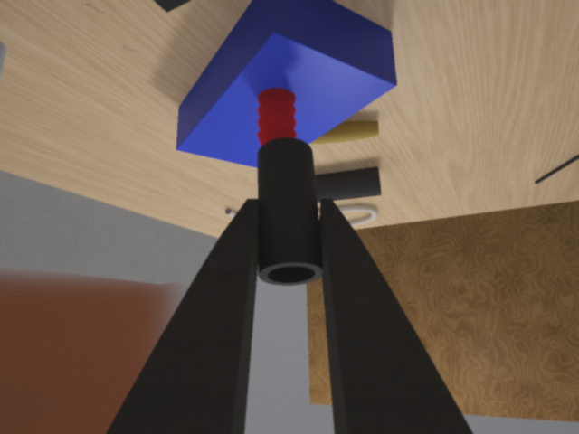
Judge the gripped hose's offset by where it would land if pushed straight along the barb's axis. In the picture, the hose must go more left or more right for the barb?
More left
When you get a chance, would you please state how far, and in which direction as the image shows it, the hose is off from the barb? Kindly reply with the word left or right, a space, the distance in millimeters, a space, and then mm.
right 2.7 mm
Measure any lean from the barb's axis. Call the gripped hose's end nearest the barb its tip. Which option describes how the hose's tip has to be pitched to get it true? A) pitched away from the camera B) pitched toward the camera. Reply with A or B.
B
